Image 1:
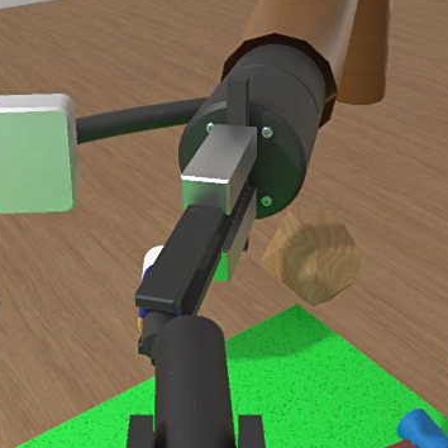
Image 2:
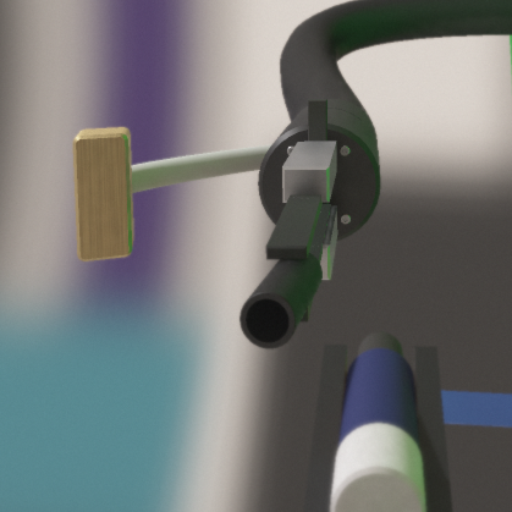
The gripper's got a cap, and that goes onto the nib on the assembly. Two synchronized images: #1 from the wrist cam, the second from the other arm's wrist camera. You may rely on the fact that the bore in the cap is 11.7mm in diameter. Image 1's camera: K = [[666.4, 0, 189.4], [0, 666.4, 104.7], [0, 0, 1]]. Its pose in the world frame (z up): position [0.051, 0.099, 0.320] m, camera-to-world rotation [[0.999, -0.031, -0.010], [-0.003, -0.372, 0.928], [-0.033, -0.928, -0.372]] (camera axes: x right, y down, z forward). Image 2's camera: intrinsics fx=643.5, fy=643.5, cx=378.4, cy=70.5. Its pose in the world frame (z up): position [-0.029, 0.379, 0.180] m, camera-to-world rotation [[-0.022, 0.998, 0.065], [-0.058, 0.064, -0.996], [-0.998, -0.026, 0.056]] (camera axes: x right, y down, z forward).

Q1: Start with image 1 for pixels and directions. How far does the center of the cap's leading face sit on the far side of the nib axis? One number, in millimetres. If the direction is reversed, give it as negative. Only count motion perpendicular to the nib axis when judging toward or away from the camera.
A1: -30
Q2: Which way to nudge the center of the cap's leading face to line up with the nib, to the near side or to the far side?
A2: Far side
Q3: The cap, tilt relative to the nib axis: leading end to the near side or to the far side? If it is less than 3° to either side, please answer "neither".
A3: Near side
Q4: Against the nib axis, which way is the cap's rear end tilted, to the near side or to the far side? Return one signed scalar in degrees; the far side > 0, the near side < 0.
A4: +5
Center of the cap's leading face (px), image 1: [190, 340]
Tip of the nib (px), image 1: [156, 362]
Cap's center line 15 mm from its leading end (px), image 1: [192, 395]
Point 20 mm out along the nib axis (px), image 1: [152, 418]
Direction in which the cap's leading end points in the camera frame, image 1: [-0.03, -0.42, 0.91]
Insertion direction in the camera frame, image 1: [0.00, -0.33, 0.94]
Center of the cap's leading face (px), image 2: [267, 320]
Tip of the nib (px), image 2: [380, 338]
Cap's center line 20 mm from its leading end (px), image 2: [286, 292]
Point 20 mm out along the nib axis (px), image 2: [381, 299]
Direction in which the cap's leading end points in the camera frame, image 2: [-0.11, 0.03, -0.99]
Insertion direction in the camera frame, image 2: [-0.01, 0.06, -1.00]
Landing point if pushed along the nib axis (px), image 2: [243, 380]
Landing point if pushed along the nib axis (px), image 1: [189, 268]
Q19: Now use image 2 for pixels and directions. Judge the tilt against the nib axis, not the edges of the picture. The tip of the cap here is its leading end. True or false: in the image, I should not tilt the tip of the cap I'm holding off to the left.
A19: True
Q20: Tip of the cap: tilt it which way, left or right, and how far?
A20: 6° to the right
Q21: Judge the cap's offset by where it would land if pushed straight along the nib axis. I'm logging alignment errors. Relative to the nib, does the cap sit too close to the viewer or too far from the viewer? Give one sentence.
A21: It sits too far from the viewer.
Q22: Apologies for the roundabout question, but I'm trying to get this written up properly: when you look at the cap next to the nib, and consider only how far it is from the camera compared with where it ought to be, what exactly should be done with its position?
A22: Move it closer to the camera
